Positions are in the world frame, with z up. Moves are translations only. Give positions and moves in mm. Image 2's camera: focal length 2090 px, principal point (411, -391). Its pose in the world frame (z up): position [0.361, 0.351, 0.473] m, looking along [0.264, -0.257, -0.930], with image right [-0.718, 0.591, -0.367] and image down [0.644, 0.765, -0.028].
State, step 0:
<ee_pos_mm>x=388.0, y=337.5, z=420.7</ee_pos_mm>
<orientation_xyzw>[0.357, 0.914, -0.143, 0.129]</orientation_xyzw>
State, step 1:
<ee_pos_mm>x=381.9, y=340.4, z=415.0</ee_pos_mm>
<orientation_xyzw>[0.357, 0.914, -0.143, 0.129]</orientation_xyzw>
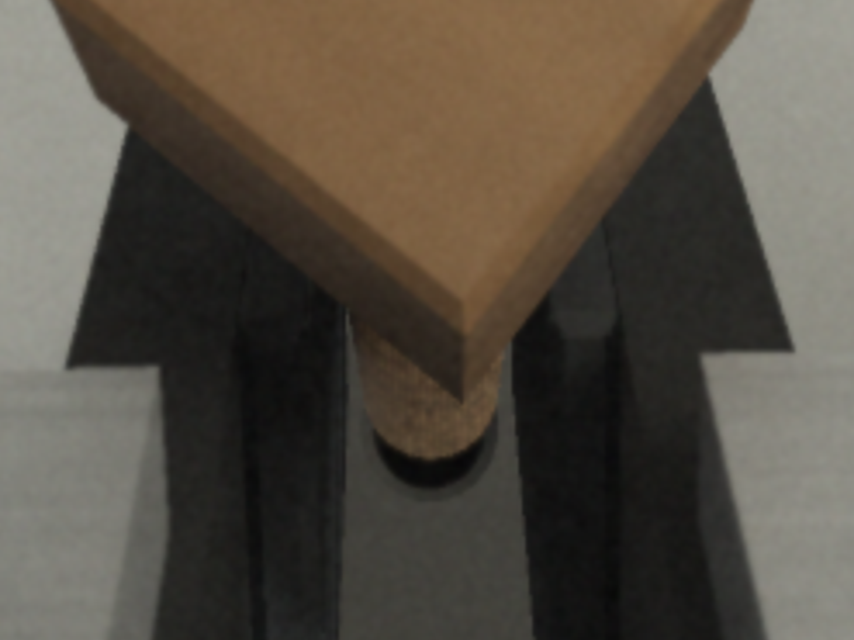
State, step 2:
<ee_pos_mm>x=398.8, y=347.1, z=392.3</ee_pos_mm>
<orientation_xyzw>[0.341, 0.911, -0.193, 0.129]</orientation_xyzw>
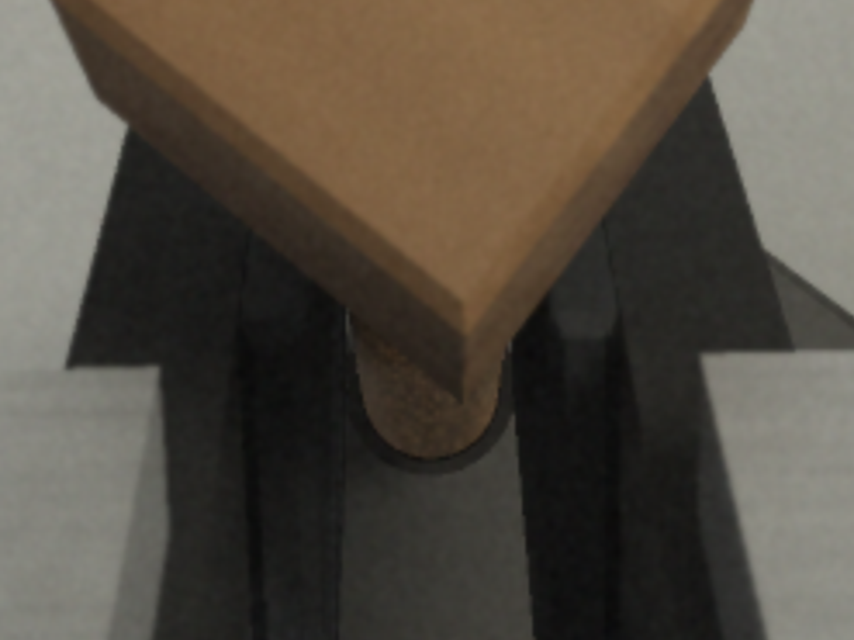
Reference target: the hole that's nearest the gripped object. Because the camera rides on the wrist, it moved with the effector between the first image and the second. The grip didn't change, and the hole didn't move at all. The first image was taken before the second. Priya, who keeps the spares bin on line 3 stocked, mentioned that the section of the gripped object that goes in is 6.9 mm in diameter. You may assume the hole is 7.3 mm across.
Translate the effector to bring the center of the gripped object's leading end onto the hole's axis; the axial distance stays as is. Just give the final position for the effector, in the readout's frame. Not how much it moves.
x=398.7, y=347.0, z=392.2
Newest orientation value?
[0.341, 0.911, -0.193, 0.129]
